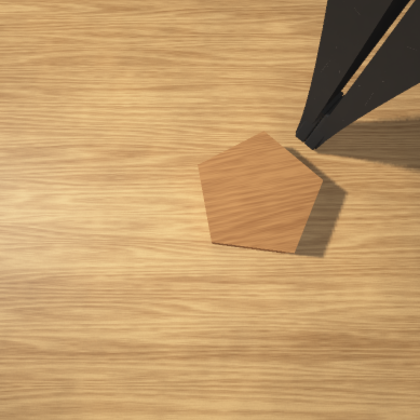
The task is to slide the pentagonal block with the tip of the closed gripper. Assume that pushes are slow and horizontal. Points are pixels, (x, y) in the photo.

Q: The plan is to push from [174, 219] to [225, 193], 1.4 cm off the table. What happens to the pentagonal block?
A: It slides, and turns clockwise by about 10° (seen from above).
